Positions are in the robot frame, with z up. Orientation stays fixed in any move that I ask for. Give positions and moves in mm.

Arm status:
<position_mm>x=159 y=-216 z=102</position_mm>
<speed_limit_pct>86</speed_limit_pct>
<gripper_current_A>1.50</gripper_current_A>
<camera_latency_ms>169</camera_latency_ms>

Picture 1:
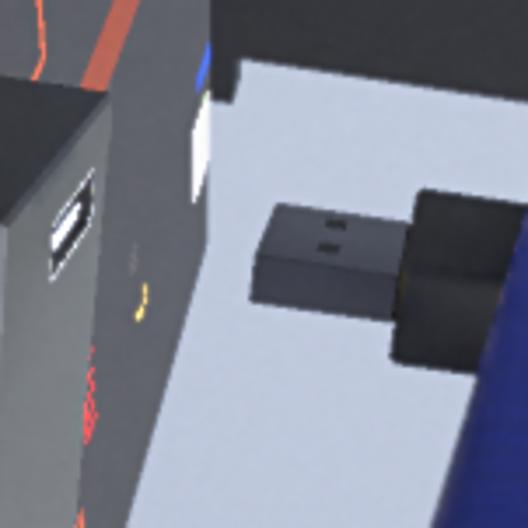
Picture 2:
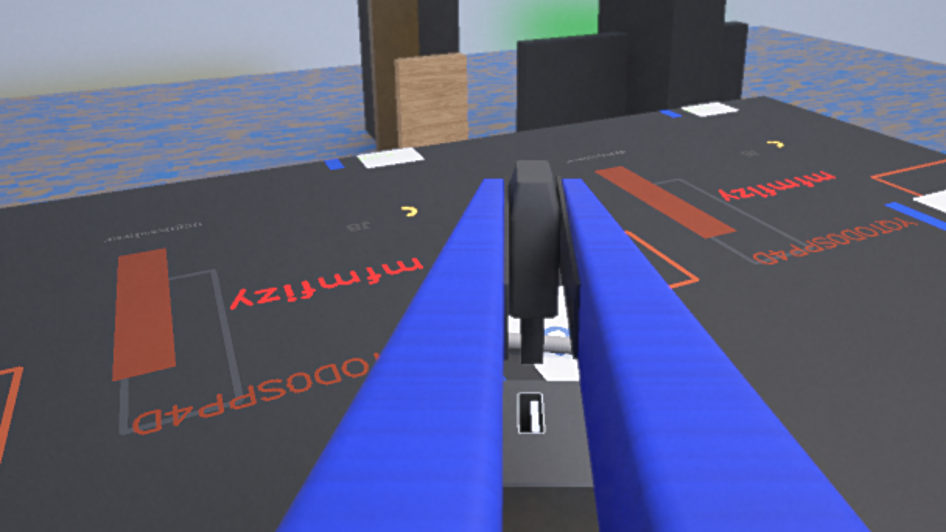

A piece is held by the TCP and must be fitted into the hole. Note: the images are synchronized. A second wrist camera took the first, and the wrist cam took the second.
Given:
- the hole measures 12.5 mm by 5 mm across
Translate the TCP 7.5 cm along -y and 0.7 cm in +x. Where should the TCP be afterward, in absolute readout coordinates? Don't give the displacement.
x=166 y=-291 z=102
